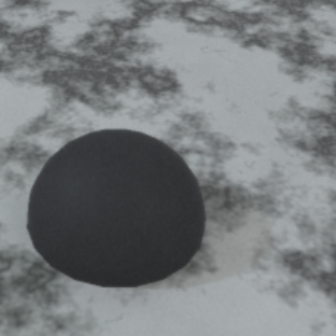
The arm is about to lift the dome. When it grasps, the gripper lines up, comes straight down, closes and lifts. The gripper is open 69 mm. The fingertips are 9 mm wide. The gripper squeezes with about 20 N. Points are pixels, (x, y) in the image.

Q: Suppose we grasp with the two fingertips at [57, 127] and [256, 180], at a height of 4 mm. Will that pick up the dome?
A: No.
